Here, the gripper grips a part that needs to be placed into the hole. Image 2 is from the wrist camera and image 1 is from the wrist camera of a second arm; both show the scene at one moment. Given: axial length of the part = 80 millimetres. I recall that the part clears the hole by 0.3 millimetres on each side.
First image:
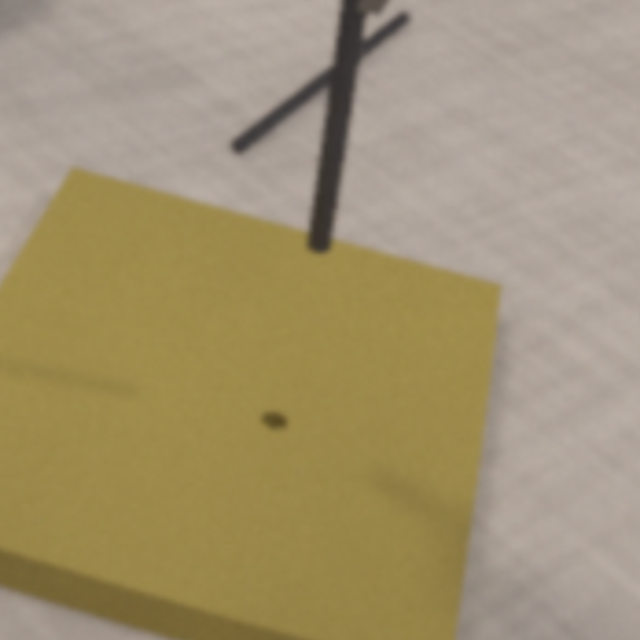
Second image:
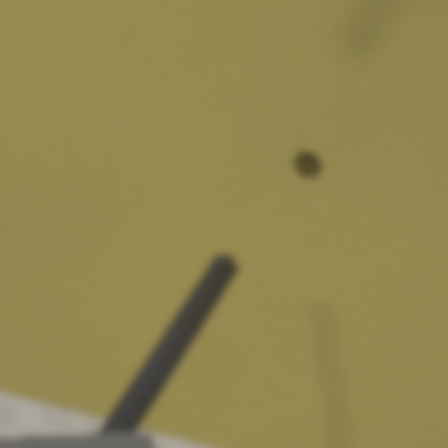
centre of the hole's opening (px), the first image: x=274, y=420
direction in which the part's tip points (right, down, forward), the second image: [0.44, -0.39, 0.81]
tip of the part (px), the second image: x=225, y=265
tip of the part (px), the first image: x=318, y=246
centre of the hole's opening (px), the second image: x=307, y=165
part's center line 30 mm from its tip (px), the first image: x=348, y=46
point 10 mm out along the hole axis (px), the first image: x=289, y=365
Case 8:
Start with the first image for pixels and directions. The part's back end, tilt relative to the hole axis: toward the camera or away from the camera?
toward
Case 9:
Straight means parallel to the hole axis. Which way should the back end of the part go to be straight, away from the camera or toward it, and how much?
Away from the camera, 7 degrees.
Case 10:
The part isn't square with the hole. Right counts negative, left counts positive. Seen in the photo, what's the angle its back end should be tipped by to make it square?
-5°
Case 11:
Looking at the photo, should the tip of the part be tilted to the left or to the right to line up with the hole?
To the left.
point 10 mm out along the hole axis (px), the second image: x=276, y=192
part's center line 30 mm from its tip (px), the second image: x=131, y=409
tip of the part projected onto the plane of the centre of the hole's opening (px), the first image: x=268, y=434
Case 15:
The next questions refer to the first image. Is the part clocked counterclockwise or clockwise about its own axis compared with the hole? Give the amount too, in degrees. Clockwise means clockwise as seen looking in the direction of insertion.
Can't tell exactly from this view: probably between 10° clockwise and 28° counterclockwise. A closer look or another angle would help.
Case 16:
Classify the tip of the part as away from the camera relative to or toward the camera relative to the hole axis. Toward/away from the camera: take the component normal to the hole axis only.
toward
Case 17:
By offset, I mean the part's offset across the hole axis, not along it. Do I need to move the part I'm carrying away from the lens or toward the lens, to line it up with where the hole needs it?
I need to move it away from the lens.
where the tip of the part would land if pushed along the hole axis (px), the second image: x=332, y=170
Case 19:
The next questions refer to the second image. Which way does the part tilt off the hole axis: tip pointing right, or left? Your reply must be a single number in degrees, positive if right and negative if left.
-8
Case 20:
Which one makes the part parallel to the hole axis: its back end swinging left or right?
left
